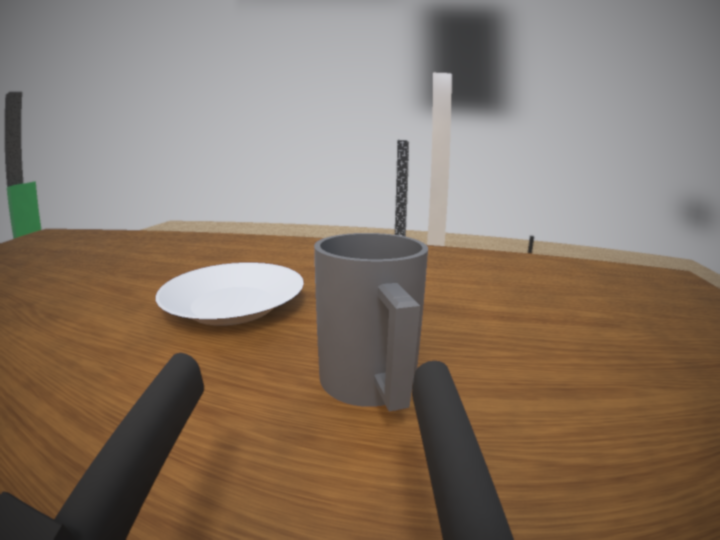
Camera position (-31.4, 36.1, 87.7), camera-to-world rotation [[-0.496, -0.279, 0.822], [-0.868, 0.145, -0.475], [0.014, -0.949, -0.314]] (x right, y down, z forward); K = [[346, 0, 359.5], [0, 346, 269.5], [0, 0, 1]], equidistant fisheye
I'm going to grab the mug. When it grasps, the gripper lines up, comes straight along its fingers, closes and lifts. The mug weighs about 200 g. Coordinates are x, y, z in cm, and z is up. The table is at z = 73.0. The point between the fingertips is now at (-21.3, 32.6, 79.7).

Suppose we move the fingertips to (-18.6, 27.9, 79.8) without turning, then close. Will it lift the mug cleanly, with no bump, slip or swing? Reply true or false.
true

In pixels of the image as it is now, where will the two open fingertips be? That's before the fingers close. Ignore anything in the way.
(289, 325) and (454, 325)

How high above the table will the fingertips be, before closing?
6.8 cm

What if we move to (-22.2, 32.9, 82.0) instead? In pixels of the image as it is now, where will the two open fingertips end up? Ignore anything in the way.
(185, 336) and (428, 343)

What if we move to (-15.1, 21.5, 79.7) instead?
(364, 283) and (484, 284)

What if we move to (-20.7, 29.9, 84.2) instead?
(252, 254) and (467, 256)

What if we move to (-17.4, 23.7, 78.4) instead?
(352, 323) and (486, 321)
